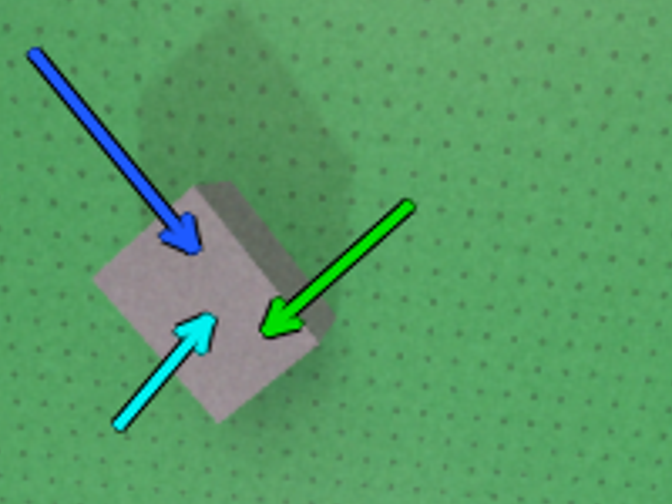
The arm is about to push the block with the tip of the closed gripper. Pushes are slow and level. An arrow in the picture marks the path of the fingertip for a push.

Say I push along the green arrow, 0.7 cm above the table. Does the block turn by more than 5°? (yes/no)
yes
